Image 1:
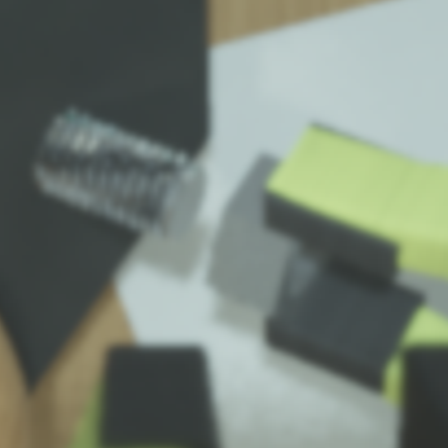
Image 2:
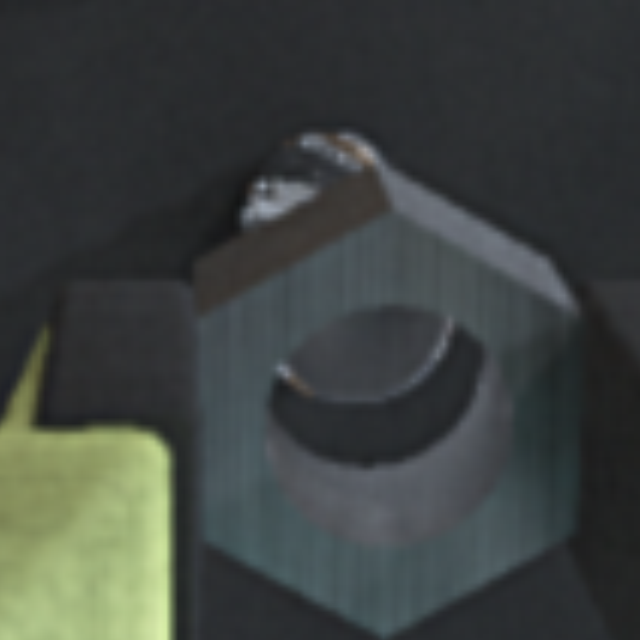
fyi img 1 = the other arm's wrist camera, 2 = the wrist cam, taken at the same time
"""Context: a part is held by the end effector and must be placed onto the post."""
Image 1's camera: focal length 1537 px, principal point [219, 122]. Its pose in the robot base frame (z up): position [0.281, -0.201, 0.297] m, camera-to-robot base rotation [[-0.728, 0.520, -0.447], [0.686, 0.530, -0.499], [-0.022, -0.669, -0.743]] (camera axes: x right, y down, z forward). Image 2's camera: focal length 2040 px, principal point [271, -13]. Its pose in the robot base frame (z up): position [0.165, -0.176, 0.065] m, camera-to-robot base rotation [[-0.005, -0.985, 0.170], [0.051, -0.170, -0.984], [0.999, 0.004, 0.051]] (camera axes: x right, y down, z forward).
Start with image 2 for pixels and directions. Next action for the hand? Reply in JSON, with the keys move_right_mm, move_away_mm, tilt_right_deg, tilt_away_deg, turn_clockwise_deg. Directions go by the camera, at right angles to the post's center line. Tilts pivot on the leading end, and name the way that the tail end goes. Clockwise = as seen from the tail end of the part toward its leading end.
{"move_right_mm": 0.0, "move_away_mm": -0.2, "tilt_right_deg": 0, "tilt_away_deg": 0, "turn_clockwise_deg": 0}
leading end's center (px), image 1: [241, 225]
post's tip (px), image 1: [189, 204]
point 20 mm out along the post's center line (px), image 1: [287, 244]
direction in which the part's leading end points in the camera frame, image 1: [-0.88, -0.34, 0.33]
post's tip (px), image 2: [356, 310]
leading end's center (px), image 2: [369, 358]
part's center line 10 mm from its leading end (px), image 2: [383, 407]
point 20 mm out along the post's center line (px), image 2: [382, 402]
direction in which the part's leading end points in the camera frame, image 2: [-0.05, -0.15, 0.99]
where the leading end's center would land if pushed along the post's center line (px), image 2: [356, 312]
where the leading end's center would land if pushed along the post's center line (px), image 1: [189, 204]
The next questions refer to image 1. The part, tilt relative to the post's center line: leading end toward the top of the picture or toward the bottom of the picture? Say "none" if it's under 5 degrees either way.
none
